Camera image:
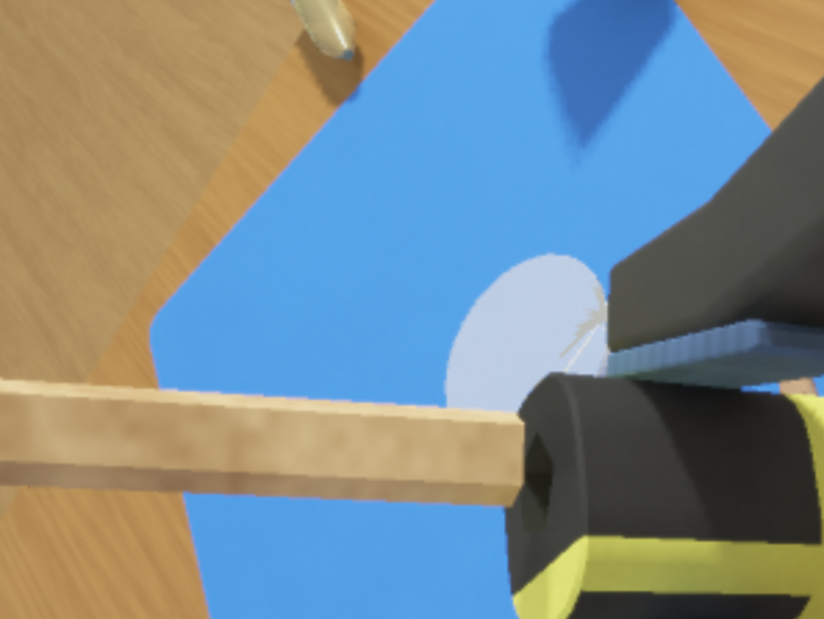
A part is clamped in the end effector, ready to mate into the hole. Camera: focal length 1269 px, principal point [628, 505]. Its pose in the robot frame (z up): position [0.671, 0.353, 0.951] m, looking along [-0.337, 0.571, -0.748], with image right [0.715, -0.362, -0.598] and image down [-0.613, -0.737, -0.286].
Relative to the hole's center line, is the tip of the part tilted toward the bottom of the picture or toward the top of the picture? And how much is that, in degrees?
0°
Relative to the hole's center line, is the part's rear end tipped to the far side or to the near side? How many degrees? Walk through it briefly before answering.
If it were straight, the part would be seen about 72° from end-on
It's seen about 79° from end-on
Its rear end leans 79 - 72 = 7° to the far side, so its tip points to the near side
So: far side, 7°
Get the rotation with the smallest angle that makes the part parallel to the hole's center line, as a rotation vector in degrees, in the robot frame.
[5, 6, 2]
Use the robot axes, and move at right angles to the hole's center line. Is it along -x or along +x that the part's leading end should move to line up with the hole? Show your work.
Move toward the bottom of the picture ≈ 2.0 mm, along [-0.66, -0.70, -0.27]
Move to the far side ≈ 4.1 mm, along [-0.57, 0.70, -0.43]
x: 2.0 × -0.66 + 4.1 × -0.57 = -3.7 mm
So: -x
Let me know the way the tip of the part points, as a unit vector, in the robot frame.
[0.57, -0.22, -0.79]
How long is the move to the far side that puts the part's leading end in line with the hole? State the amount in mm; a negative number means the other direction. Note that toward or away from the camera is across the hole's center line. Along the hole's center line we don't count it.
+4.1
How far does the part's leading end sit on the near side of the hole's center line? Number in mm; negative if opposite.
+4.1
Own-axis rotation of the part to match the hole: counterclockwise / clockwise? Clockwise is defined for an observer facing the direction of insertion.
clockwise
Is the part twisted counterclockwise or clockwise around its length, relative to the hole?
counterclockwise
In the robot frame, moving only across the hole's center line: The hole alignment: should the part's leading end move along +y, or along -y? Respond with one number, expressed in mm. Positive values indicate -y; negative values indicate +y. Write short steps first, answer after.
Move toward the bottom of the picture ≈ 2.0 mm, along [-0.66, -0.70, -0.27]
Move to the far side ≈ 4.1 mm, along [-0.57, 0.70, -0.43]
y: 2.0 × -0.7 + 4.1 × 0.7 = 1.5 mm
So: -1.5
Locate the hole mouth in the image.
[535, 486]
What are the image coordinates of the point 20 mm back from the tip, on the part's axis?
[234, 443]
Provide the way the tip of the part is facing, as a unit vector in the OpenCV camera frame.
[0.96, 0.04, 0.28]
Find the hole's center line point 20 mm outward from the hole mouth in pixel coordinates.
[273, 471]
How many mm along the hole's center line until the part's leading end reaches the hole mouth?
3.1 mm
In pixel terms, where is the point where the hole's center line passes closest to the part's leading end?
[496, 483]
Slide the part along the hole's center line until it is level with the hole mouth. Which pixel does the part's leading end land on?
[554, 460]
